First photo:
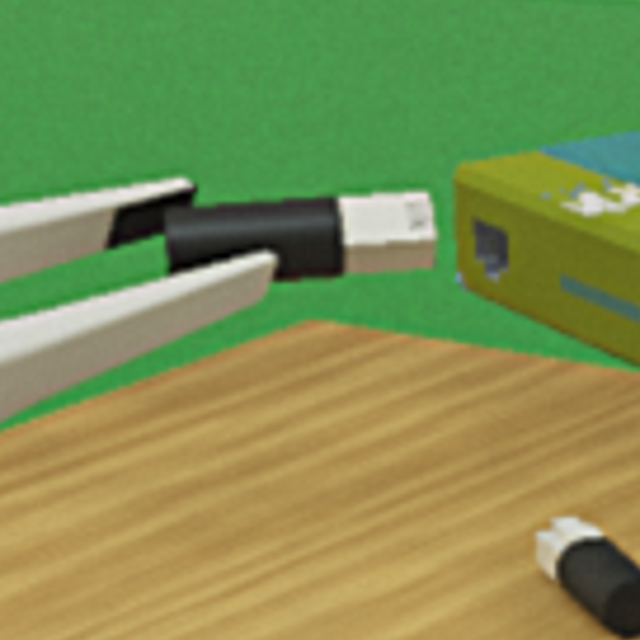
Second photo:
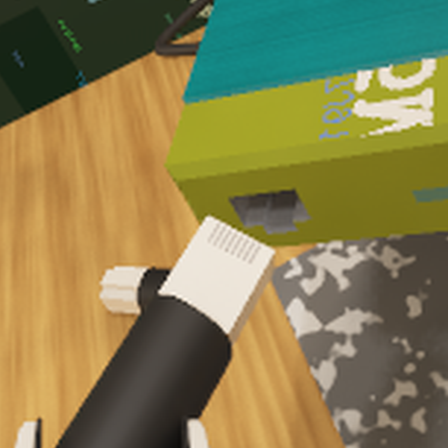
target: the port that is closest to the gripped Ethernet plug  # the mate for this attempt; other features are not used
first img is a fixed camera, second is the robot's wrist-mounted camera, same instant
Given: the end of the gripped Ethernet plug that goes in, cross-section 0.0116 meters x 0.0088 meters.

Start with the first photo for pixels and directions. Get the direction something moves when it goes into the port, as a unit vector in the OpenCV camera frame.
[0.95, -0.18, 0.27]
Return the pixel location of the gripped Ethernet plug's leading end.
(431, 230)
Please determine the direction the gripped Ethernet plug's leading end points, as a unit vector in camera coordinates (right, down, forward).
[1.00, -0.07, -0.04]
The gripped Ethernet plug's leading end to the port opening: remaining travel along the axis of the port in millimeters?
10.1 mm
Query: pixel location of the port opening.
(490, 244)
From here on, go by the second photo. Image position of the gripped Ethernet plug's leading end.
(241, 243)
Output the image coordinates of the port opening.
(269, 208)
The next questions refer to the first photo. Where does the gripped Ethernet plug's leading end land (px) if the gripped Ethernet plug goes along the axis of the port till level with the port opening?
(485, 220)
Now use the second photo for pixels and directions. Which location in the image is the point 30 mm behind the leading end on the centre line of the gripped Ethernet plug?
(136, 419)
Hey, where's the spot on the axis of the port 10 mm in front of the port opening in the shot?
(259, 258)
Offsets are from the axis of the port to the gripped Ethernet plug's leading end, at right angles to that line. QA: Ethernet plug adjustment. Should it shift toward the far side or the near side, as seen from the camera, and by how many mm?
Far side, 2.5 mm
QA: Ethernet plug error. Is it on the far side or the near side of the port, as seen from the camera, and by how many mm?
Near side, 2.5 mm
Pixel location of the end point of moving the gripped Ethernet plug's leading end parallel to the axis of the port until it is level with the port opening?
(251, 193)
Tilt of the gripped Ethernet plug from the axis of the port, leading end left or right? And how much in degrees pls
right, 17°
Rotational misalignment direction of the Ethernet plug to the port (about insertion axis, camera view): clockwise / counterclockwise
clockwise
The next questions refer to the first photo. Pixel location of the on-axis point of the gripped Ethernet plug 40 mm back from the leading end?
(191, 247)
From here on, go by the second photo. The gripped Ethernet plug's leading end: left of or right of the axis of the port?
left
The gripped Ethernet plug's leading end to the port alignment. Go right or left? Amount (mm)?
right, 3.3 mm
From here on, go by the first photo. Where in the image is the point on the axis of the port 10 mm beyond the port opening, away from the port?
(436, 254)
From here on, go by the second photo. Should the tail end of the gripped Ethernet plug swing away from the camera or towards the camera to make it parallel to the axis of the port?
towards
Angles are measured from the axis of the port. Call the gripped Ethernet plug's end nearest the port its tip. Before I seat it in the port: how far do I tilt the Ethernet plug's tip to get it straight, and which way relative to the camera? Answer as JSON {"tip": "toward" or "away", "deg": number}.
{"tip": "away", "deg": 10}
